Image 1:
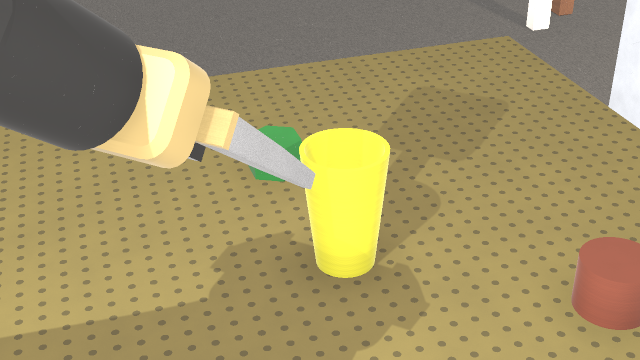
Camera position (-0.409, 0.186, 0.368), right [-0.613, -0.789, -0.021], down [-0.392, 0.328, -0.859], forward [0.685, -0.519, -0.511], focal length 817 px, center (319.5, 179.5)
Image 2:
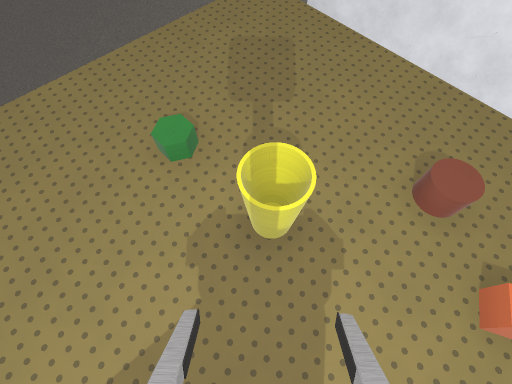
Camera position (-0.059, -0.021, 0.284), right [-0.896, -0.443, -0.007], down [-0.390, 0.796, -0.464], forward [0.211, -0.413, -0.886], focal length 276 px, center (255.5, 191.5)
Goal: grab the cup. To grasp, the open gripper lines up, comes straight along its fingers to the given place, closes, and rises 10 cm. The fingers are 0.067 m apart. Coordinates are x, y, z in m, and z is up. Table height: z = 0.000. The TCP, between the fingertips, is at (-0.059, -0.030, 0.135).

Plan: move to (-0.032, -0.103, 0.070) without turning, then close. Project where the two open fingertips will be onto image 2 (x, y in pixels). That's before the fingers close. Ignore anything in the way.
(232, 219) and (312, 220)

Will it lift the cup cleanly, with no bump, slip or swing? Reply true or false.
false
